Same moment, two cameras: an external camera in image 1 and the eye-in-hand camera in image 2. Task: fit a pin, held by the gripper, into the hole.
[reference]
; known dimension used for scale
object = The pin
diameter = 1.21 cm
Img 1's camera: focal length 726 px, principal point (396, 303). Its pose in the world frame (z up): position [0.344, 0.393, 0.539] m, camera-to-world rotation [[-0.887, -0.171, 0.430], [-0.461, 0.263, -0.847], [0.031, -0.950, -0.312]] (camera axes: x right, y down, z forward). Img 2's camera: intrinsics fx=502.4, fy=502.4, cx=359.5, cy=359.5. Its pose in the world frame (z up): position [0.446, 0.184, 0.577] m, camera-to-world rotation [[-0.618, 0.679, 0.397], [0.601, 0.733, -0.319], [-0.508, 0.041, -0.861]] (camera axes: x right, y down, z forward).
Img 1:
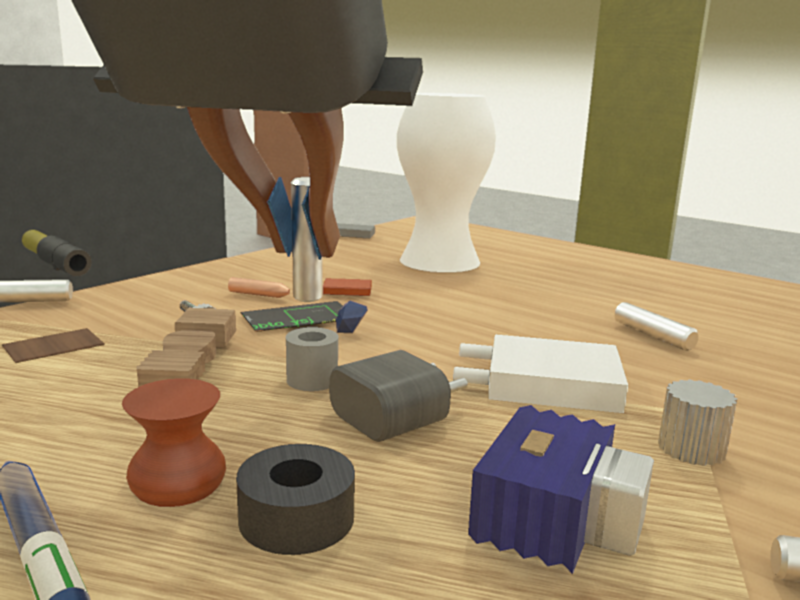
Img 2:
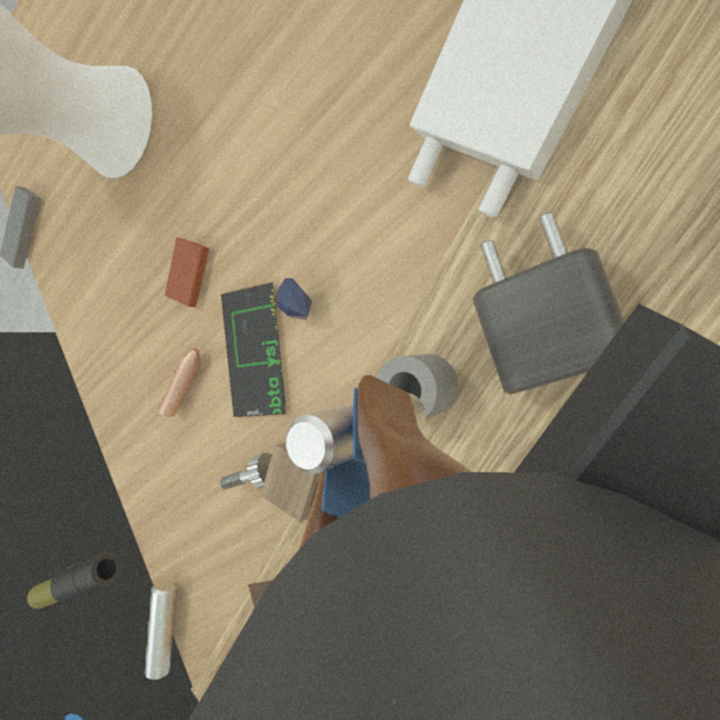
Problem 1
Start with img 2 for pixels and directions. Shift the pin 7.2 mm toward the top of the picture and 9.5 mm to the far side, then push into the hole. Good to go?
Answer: Yes. It's already straight, so go ahead.
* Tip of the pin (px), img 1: (307, 298)
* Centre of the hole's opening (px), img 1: (312, 336)
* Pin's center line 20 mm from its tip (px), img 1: (307, 251)
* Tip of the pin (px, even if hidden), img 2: (407, 413)
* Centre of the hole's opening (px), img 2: (404, 390)
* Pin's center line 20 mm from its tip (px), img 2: (373, 424)
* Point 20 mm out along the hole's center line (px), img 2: (375, 396)
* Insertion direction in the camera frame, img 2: [0.51, -0.04, 0.86]
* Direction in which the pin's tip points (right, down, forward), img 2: [0.51, -0.04, 0.86]
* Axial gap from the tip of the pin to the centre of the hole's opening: 21.0 mm
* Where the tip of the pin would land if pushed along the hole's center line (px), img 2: (435, 404)
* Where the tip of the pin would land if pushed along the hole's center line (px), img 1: (308, 346)

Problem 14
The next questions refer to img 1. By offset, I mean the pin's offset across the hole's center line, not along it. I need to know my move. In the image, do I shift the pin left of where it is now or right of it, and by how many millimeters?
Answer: Right of it, 1.8 mm

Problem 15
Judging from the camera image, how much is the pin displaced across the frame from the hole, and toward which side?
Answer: 1.8 mm toward the left
